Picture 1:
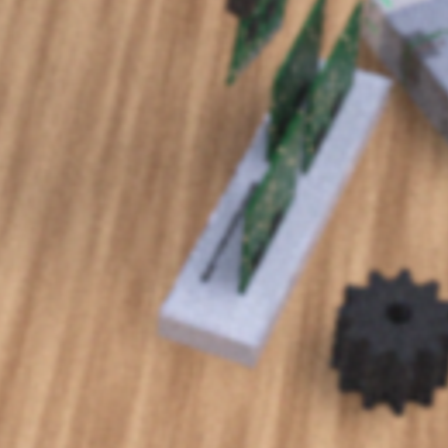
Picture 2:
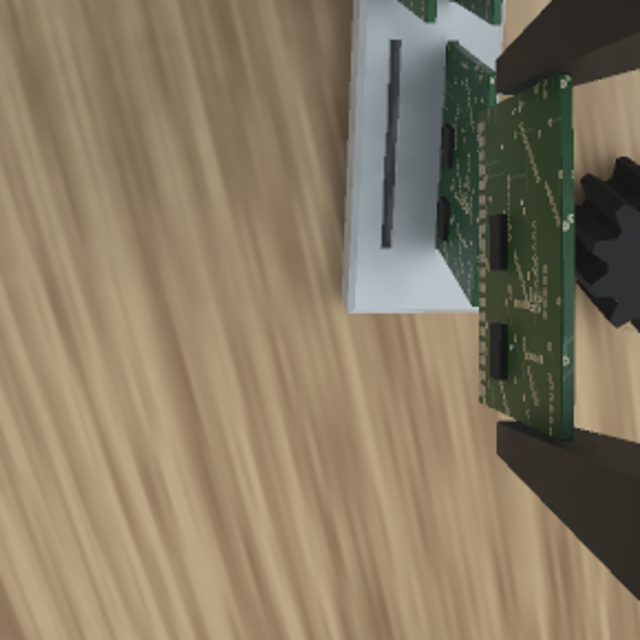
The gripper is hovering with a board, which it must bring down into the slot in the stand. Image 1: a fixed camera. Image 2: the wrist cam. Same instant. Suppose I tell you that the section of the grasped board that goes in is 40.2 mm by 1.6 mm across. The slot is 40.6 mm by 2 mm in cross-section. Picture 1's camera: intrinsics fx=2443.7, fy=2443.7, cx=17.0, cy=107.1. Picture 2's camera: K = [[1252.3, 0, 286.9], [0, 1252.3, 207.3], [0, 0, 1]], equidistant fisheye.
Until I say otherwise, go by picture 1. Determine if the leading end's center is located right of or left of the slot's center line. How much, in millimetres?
2.6 mm right
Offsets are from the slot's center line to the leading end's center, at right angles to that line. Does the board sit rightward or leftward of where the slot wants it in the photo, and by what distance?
Rightward, 2.6 mm
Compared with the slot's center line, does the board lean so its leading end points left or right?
Left
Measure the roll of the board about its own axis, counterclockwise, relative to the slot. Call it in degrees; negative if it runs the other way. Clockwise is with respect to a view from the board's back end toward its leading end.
0
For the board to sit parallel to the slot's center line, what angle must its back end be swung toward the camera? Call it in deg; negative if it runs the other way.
18
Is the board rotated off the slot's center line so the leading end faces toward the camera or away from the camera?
Toward
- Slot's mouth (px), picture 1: [230, 230]
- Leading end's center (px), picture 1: [254, 56]
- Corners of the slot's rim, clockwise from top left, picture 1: [253, 179], [260, 181], [206, 283], [199, 280]
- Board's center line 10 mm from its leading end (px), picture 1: [261, 20]
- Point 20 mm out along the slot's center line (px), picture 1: [234, 179]
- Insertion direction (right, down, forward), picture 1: [0.01, 0.70, 0.71]
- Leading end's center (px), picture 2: [484, 257]
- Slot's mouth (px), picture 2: [391, 146]
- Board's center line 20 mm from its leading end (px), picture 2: [523, 257]
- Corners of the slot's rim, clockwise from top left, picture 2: [391, 39], [401, 40], [391, 248], [381, 248]
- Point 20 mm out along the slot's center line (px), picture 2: [409, 174]
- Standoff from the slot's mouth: 66.2 mm
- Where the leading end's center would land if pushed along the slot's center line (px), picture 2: [404, 143]
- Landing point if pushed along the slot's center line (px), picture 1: [240, 231]
